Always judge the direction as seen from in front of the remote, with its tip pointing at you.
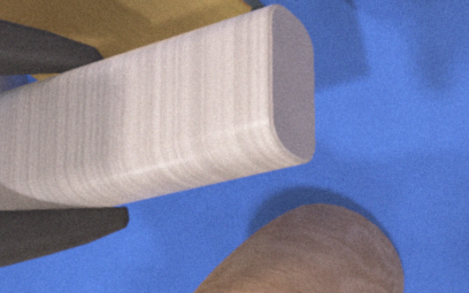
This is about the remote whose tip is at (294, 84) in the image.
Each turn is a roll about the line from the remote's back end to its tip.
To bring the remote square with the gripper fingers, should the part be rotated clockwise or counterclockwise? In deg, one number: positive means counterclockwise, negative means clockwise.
12
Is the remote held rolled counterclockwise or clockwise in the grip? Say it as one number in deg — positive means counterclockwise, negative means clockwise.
-12
